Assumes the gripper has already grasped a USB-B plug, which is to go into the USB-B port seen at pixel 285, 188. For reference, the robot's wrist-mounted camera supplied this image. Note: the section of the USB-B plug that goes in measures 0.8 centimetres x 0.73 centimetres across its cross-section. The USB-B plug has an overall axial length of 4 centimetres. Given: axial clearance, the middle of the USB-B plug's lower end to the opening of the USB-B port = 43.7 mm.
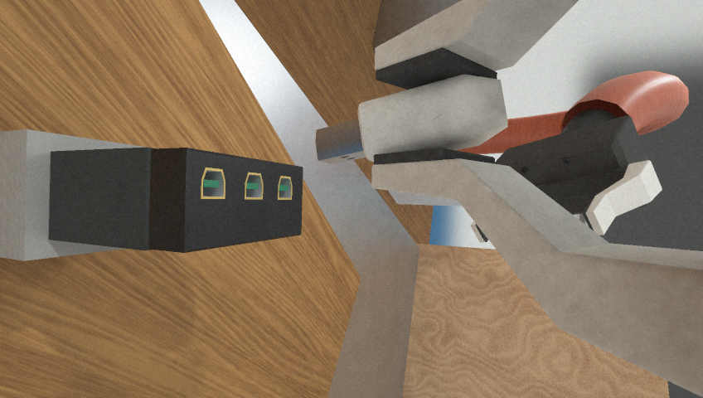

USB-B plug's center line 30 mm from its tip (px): x=453, y=116
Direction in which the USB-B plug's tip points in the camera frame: [-0.91, 0.16, 0.39]
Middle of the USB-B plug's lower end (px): x=323, y=147
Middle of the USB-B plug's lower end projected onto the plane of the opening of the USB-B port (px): x=185, y=152
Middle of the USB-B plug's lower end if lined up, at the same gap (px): x=389, y=189

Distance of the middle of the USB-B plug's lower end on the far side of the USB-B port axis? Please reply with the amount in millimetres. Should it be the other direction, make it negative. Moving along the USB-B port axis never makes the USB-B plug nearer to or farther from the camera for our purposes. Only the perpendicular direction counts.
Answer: -49.5

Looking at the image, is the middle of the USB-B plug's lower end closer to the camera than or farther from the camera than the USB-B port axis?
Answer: Closer

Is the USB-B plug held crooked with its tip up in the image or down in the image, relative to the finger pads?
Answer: Down
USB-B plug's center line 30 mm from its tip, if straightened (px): x=455, y=142

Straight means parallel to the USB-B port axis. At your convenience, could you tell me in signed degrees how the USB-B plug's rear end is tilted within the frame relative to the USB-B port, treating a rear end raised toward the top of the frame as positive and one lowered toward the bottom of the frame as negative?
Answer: +10°
